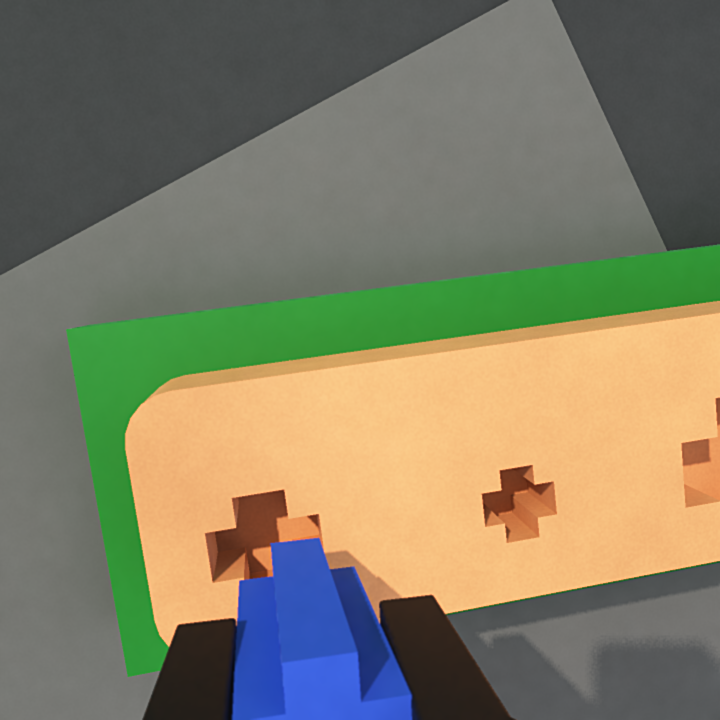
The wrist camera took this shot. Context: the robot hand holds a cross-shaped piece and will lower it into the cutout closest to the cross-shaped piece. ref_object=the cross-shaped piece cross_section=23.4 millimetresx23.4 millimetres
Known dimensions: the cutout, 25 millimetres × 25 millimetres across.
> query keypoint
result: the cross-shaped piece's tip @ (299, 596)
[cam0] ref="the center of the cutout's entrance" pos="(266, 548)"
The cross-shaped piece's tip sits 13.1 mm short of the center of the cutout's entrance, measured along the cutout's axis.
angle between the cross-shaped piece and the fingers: 5.6°
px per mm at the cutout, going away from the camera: 4.4
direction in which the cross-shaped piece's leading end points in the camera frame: [-0.16, -0.04, 0.99]
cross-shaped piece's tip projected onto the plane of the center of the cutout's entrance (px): (295, 570)

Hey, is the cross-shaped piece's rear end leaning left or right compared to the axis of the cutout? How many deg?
right, 1.3°

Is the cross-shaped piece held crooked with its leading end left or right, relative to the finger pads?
left

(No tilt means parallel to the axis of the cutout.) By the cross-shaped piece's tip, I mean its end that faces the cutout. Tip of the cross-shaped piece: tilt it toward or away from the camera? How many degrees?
Toward, 3.5°

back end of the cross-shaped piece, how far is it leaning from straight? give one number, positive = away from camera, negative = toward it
-3.5°

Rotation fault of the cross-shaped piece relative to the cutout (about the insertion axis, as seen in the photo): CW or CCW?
CW

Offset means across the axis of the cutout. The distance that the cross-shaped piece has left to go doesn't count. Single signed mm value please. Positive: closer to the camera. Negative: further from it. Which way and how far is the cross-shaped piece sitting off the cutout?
-6

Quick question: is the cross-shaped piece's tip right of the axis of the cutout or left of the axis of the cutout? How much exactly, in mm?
right, 6 mm
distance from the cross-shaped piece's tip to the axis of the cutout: 8 mm
